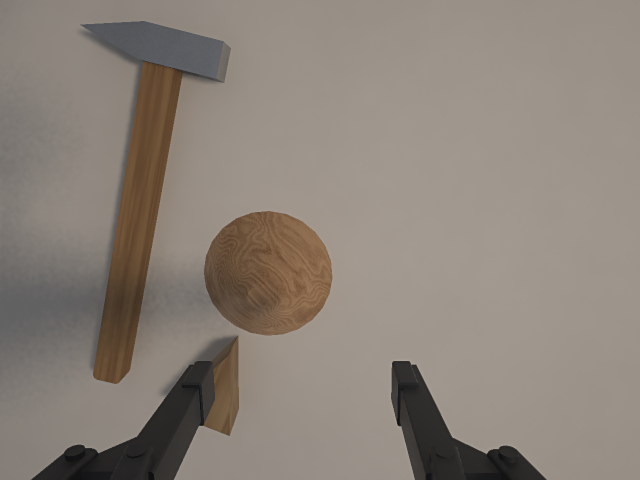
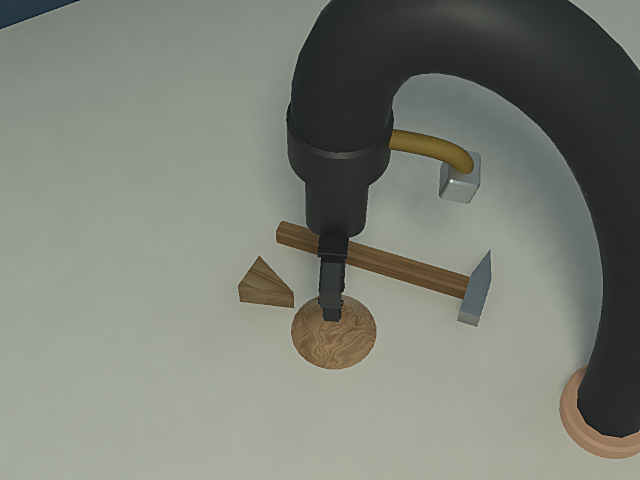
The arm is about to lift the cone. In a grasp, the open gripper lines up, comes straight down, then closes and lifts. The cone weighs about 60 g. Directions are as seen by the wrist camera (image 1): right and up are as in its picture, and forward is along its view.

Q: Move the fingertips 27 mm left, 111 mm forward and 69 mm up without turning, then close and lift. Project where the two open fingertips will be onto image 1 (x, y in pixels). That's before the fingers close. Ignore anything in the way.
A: (209, 207) and (316, 206)

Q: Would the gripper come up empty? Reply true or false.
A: true

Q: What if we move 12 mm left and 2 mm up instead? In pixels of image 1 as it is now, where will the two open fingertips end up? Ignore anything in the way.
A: (180, 373) and (356, 373)

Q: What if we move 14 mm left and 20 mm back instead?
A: (154, 399) and (354, 399)
